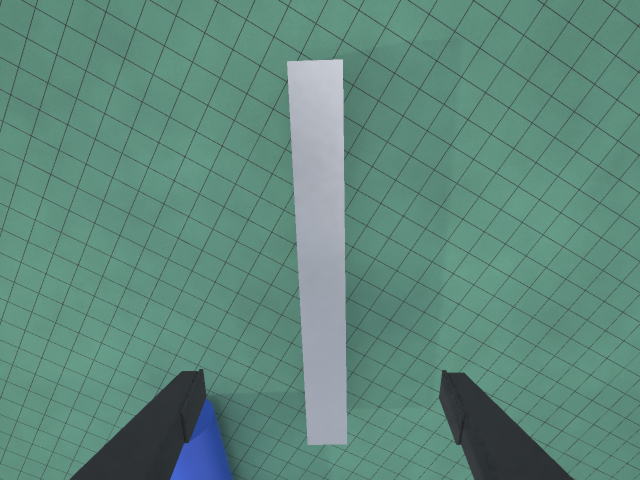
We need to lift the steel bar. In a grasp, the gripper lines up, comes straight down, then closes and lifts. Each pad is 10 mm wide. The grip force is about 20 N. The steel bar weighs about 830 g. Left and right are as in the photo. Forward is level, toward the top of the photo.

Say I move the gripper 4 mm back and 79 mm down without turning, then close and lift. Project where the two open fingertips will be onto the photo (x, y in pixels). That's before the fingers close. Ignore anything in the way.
(250, 280) and (395, 280)

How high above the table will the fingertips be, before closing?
17 mm

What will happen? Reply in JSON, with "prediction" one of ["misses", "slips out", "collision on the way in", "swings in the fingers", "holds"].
{"prediction": "holds"}
